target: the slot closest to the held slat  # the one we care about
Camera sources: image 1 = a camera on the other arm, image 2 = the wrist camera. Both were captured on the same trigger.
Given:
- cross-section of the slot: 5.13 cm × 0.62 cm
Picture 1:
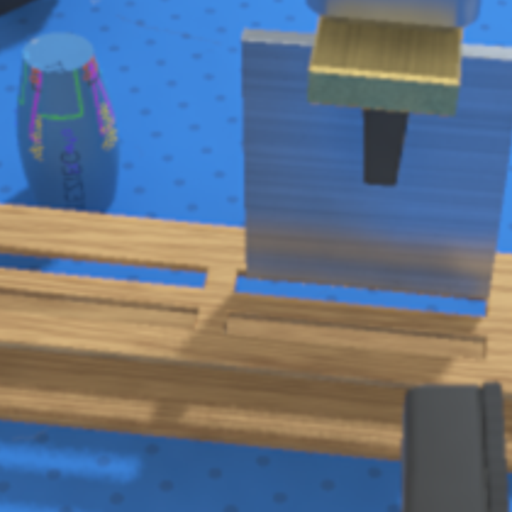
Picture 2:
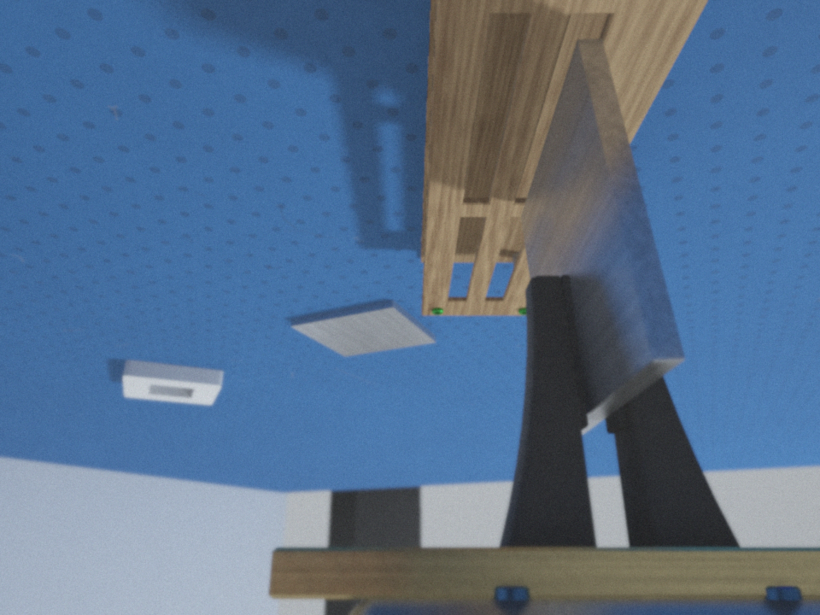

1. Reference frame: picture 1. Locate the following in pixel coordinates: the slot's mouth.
(360, 292)

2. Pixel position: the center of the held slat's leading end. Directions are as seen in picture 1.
(367, 283)

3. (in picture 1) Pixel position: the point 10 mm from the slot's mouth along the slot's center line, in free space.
(363, 254)

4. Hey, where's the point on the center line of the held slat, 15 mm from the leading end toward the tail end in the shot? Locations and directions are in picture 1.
(371, 222)

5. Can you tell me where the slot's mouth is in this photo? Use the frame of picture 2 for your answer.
(552, 129)

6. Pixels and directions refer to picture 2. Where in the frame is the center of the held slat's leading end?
(553, 144)

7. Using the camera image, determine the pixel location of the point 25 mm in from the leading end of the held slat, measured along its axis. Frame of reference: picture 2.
(573, 255)

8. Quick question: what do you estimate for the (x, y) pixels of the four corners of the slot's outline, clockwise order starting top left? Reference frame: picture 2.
(571, 14), (612, 14), (540, 204), (514, 204)

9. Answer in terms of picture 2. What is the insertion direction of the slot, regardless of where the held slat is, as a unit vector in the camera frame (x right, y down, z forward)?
[0.00, -0.92, 0.40]

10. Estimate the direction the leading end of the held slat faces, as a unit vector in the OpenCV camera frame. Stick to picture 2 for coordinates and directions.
[-0.04, -0.91, 0.42]

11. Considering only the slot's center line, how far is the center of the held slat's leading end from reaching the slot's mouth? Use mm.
3 mm

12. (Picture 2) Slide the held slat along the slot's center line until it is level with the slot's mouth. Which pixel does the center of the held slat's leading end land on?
(551, 134)

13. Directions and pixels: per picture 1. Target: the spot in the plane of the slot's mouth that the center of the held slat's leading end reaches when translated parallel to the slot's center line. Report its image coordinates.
(366, 292)

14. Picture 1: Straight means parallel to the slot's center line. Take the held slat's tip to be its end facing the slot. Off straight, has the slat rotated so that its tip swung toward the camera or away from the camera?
Toward the camera

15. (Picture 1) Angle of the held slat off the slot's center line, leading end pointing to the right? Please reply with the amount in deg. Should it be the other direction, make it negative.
1.2

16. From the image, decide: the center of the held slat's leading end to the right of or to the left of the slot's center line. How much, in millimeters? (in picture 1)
right, 1 mm

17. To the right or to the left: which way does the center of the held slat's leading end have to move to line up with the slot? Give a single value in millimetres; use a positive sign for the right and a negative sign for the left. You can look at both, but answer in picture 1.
-1

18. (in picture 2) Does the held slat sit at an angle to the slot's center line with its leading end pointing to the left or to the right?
left

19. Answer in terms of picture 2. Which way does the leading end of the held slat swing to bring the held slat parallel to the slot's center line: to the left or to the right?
right

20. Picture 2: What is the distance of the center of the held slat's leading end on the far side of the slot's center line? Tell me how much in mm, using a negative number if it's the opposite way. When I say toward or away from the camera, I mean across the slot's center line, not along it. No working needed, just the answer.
1

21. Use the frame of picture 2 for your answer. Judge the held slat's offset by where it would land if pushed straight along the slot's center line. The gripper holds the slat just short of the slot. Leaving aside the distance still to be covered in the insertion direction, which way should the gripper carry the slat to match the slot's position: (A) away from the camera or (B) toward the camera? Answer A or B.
B
